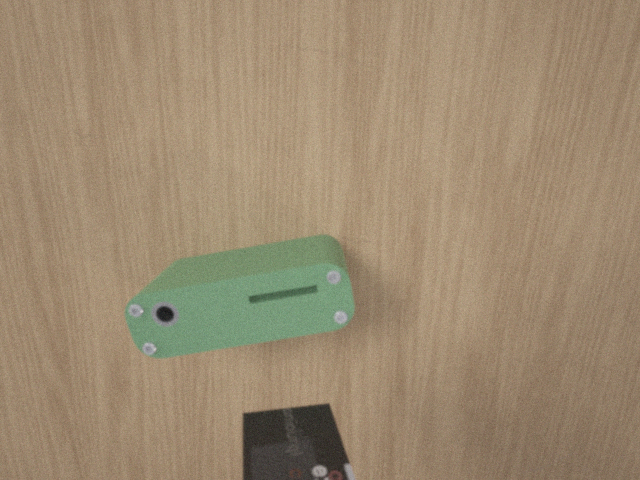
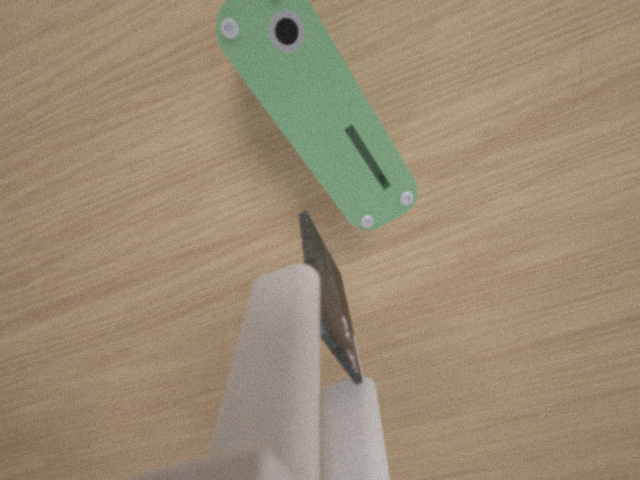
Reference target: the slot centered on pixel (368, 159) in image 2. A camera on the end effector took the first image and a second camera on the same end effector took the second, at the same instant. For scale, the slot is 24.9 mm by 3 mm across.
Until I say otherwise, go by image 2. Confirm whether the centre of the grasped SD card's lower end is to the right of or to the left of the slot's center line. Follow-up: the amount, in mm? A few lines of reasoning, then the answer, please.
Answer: Leading end at [321, 245], slot at [368, 159]
Gap along the axis ≈ 35.2 mm
Pushed straight in, it lands at [321, 190]
Its miss has a component of 52.0 px to the left
Scale that way ≈ 3.02 px/mm
Offset = 52.0 / 3.02 = 17.2 mm
=> 17.2 mm left
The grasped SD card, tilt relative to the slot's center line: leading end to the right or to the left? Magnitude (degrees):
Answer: 5° left
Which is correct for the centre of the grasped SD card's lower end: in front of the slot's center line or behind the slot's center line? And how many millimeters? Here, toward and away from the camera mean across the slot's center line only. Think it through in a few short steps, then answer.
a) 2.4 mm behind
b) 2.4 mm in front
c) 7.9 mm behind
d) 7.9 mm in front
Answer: Image 2: leading end at [321, 245], slot at [368, 159]
Image 1: leading end at [286, 410], slot at [283, 294]
Let g be the gap along the axis, d the offset away from image 2's camera, and s the offset to the right in image 2
s ≈ -17.2 mm
In image 2 it looks 15.8 mm out along the axis: 0.34 g + 0.92 d + 0.2 s = 15.8
In image 1 it looks 30.9 mm out along the axis: 0.43 g + 0.03 d - 0.9 s = 30.9
Solving: g = 35.3 mm, d = 7.9 mm
=> c
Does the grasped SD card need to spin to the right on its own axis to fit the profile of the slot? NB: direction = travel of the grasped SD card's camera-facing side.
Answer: no
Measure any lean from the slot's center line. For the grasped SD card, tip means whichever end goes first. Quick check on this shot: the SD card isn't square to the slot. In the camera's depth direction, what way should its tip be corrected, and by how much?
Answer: Away from the camera, 10°
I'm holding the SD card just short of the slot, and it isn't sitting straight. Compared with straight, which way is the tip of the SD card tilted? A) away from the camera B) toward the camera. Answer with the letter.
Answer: B
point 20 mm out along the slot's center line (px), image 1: [277, 322]
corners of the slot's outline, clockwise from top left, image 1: [248, 296], [316, 284], [318, 292], [250, 303]
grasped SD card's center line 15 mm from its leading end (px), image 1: [294, 454]
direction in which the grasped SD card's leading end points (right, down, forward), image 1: [-0.21, -0.24, 0.95]
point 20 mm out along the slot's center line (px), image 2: [377, 182]
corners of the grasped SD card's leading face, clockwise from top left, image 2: [298, 213], [306, 209], [341, 273], [334, 275]
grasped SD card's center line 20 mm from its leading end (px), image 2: [332, 307]
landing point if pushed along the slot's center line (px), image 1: [294, 340]
